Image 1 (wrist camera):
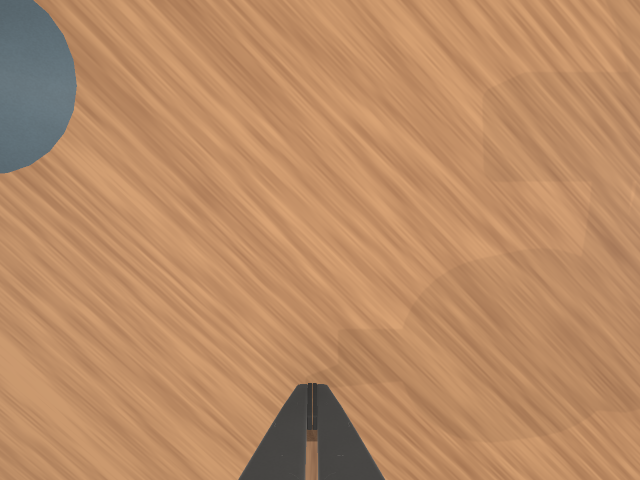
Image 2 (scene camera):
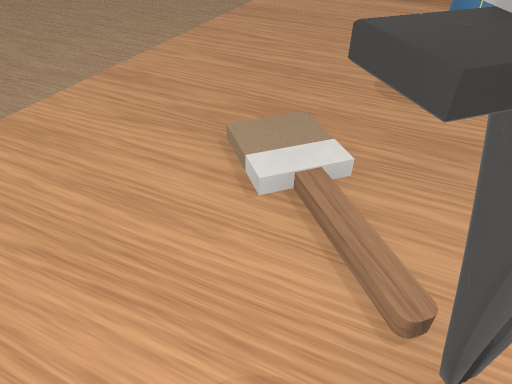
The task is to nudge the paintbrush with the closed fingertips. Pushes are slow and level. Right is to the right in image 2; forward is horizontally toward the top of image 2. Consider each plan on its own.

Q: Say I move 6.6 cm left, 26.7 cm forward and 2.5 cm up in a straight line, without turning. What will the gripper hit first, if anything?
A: The paintbrush

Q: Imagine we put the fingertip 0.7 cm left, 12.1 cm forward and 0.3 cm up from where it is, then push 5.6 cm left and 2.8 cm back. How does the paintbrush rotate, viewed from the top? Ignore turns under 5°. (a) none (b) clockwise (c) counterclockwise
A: b

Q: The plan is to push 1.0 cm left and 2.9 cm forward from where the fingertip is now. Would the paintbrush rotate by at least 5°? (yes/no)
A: no
